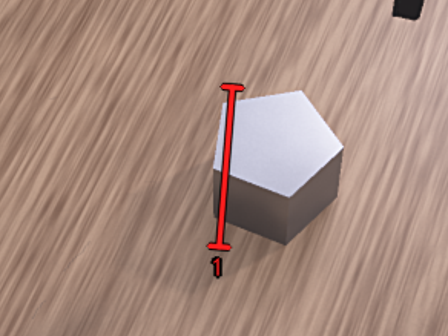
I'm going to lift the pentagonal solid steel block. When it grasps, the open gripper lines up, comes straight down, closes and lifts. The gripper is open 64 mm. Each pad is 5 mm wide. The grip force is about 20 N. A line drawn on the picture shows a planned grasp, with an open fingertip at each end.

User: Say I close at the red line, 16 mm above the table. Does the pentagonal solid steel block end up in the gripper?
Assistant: Yes
